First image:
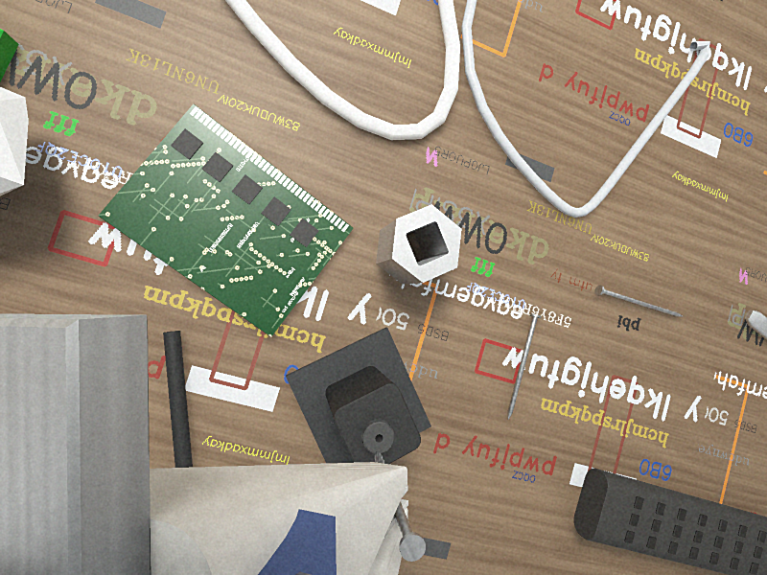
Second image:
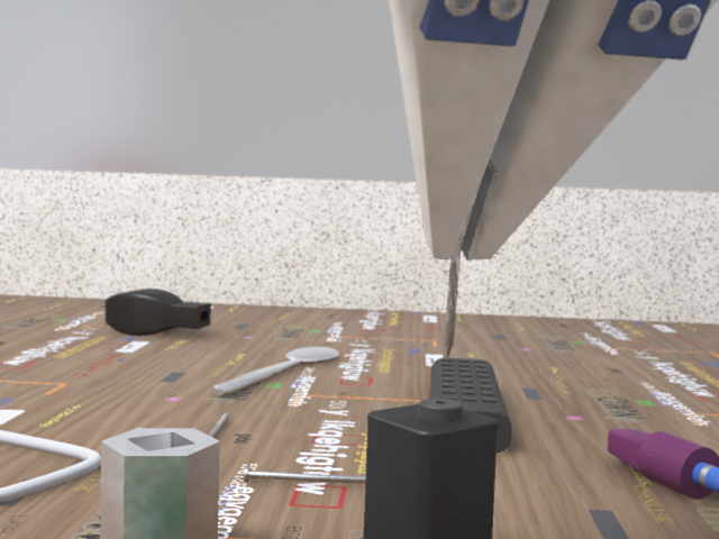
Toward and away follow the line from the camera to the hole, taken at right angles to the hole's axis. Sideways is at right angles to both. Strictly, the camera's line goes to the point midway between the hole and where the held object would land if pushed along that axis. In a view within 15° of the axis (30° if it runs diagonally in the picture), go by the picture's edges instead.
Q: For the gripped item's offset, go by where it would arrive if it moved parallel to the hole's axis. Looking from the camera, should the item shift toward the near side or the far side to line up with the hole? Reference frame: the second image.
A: Far side

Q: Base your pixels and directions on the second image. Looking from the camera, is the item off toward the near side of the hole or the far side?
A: Near side

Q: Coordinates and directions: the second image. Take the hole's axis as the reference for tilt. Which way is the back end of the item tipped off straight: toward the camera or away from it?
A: The back end is tipped toward the camera.

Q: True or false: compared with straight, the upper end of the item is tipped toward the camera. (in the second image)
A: True

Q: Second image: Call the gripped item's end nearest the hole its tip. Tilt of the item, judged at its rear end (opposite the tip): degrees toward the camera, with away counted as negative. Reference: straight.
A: 2.3°

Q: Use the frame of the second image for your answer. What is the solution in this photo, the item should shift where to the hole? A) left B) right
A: A

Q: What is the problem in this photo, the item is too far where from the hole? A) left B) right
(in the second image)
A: B

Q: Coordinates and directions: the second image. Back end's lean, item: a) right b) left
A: a
